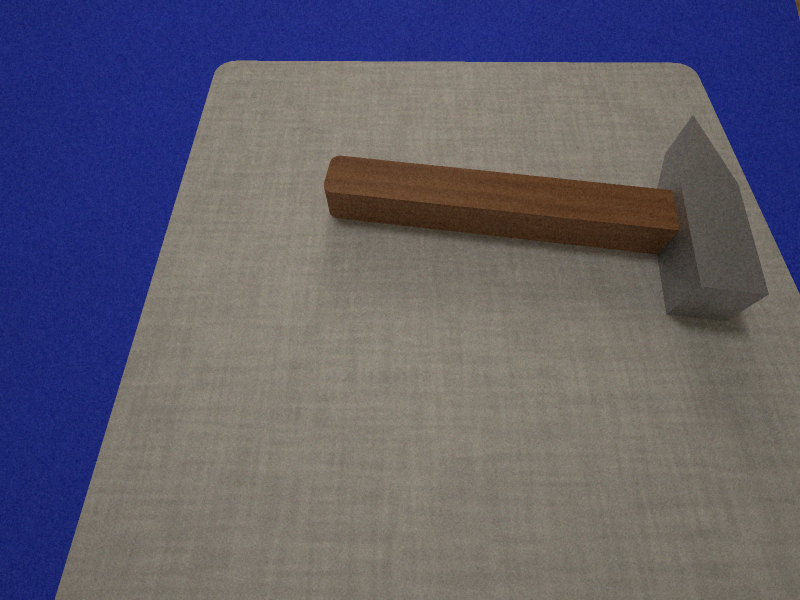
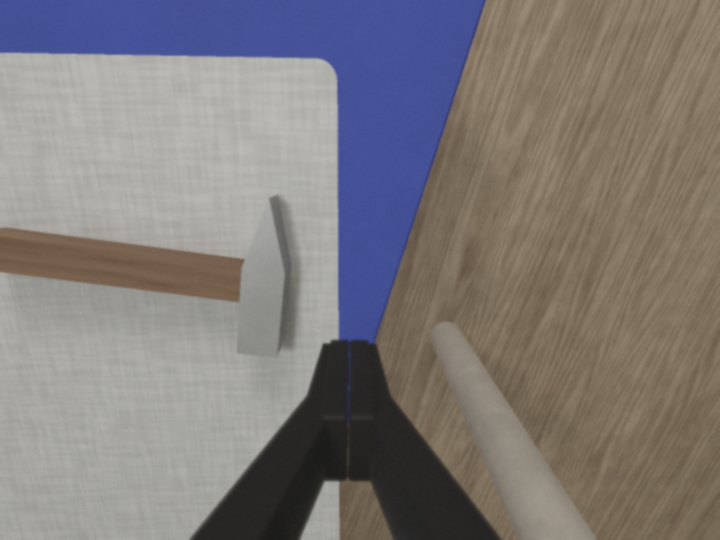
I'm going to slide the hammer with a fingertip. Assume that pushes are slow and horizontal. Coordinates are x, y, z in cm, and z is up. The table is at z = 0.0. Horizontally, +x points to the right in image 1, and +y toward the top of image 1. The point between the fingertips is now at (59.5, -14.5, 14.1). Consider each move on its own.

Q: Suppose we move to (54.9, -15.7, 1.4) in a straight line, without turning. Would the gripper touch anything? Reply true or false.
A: true

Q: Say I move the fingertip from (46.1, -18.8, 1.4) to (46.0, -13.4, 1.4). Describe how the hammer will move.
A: It slides, and turns clockwise by about 25° (seen from above).

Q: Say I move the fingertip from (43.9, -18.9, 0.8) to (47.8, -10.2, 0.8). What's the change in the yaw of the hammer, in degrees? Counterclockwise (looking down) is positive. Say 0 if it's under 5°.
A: -48

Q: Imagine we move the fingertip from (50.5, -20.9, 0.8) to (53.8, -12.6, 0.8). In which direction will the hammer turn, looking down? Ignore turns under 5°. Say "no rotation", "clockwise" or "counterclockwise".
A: clockwise

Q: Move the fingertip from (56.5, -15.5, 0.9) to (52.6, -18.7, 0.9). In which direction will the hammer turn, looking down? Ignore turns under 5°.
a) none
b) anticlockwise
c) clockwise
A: c
